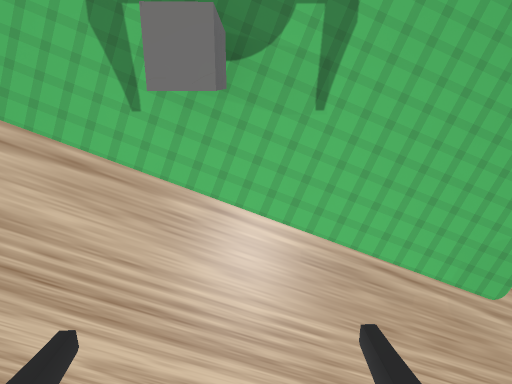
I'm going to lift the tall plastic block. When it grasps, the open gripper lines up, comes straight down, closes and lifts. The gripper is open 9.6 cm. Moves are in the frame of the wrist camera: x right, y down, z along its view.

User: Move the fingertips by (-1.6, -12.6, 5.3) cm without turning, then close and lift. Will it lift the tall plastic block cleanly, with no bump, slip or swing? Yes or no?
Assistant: Yes

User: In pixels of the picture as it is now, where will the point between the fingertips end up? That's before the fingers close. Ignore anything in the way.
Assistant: (198, 37)

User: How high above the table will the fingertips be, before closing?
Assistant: 3.2 cm
